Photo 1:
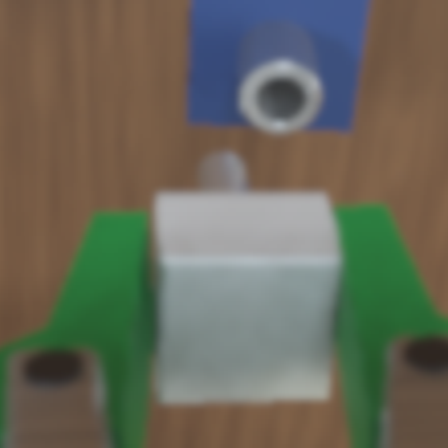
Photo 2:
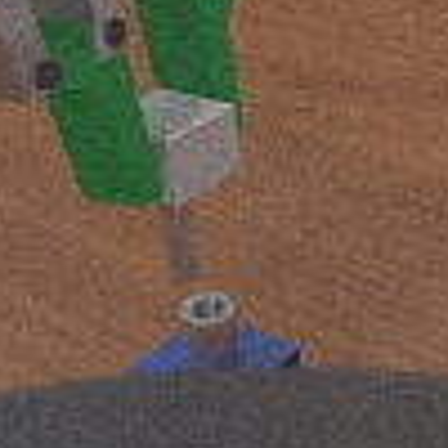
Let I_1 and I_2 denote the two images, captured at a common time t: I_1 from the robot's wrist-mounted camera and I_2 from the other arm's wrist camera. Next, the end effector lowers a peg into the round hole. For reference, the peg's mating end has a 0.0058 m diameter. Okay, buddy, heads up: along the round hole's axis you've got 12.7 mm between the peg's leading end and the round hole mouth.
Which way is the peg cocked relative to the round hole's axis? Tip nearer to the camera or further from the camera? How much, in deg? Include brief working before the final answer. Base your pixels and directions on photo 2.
If it were straight, the peg would be seen about 55° from end-on
It's seen about 61° from end-on
Its rear end leans 61 - 55 = 6° further from the camera, so its tip points nearer to the camera
Answer: 6° nearer
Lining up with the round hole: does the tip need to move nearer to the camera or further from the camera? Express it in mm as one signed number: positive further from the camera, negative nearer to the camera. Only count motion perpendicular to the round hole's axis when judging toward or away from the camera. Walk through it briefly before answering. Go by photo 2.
Photo 2: tip at [185, 276], round hole at [207, 306]
Photo 1: tip at [221, 173], round hole at [280, 100]
Let g be the gap along the axis, d the offset away from photo 2's camera, and s the offset to the right in photo 2
s ≈ -3.2 mm
In photo 2 it looks 5.9 mm out along the axis: 0.81 g + 0.59 d = 5.9
In photo 1 it looks 7.9 mm out along the axis: 0.5 g - 0.51 d + 0.7 s = 7.9
Solving: g = 12.7 mm, d = -7.4 mm
Answer: 7.4
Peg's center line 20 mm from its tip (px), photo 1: [237, 266]
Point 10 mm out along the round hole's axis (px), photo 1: [285, 141]
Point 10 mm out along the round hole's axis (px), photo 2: [201, 263]
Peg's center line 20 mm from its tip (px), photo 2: [171, 175]
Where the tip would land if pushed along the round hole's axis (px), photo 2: [193, 332]
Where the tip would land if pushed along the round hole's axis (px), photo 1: [220, 118]
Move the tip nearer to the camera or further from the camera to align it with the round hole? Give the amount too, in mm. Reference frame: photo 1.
2.2 mm nearer
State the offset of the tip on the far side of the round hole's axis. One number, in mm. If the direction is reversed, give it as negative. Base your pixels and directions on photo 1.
2.2
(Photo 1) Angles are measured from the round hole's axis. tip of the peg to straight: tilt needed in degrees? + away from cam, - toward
-4°
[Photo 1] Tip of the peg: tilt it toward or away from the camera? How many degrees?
Toward, 4°
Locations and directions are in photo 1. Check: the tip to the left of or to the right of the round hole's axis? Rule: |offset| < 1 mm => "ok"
Left
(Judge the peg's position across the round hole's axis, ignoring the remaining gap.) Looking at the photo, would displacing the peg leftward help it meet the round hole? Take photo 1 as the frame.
No
